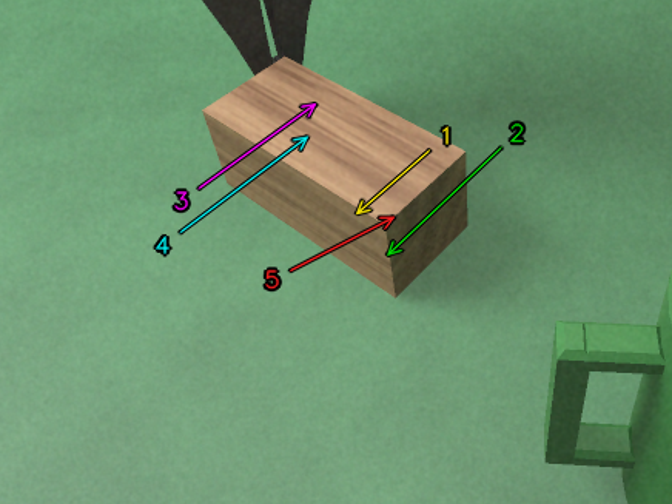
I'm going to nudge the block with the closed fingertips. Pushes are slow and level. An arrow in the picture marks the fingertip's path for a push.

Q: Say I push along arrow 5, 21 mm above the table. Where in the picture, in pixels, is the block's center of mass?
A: (336, 168)

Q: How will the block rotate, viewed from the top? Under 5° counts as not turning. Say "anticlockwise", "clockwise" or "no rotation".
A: anticlockwise
